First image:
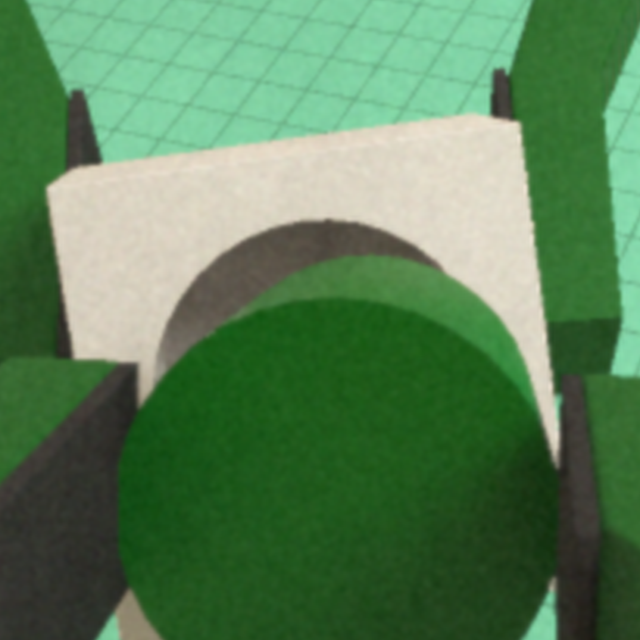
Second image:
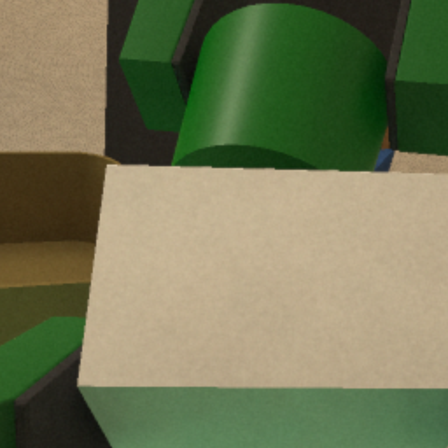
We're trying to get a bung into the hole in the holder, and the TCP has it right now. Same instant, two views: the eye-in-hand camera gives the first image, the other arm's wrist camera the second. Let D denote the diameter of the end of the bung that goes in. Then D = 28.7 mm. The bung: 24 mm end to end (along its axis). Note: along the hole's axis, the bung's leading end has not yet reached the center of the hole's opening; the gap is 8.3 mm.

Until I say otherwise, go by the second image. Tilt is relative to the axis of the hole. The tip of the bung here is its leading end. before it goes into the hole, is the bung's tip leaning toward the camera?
yes
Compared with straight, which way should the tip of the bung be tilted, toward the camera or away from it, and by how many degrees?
Away from the camera, 2°
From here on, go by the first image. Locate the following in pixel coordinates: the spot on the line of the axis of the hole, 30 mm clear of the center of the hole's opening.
(351, 470)
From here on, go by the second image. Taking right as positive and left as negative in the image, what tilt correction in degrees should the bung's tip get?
11°
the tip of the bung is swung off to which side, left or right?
left
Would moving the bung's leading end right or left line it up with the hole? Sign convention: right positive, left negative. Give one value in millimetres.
3.2
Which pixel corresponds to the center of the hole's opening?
(284, 254)
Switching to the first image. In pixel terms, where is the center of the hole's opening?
(324, 385)
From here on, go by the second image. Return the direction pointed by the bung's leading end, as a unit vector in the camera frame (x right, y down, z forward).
[-0.16, 0.85, -0.51]
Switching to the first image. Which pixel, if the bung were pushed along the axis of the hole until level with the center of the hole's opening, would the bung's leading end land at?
(363, 395)
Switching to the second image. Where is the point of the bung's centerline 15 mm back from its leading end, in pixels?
(285, 125)
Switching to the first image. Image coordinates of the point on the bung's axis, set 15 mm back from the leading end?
(352, 474)
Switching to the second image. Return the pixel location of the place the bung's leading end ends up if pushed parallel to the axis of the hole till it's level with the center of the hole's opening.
(260, 259)
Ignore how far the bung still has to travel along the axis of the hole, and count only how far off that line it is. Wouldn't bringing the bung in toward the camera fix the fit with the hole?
Yes
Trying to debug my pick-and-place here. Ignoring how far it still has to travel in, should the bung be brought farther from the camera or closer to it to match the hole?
Closer
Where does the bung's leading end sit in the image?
(262, 207)
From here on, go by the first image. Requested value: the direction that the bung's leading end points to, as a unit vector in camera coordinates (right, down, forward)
[0.01, -0.17, 0.99]
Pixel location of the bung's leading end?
(371, 416)
